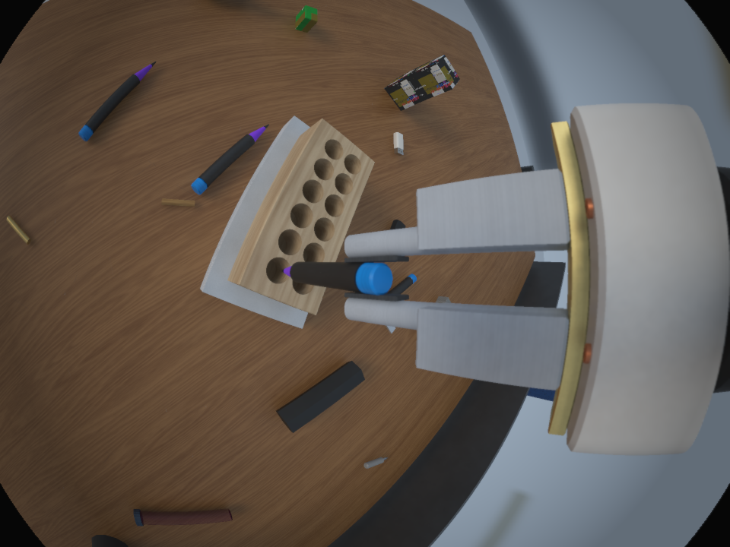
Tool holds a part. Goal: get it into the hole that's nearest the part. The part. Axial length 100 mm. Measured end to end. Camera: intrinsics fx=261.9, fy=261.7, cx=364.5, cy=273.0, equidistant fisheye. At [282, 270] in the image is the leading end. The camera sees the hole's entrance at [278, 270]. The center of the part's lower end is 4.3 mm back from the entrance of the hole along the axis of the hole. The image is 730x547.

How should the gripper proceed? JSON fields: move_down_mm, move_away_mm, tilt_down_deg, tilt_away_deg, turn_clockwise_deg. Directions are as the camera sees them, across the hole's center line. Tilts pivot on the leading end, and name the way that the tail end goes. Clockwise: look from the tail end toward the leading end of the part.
{"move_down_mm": 0.0, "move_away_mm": -1.3, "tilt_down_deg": 0, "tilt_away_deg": 0, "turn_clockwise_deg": 0}
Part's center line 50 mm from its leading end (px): [318, 273]
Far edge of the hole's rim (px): [290, 271]
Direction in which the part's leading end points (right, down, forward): [-0.65, -0.04, 0.76]
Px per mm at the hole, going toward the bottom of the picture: 1.4
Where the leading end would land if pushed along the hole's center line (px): [280, 270]
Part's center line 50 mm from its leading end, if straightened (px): [318, 274]
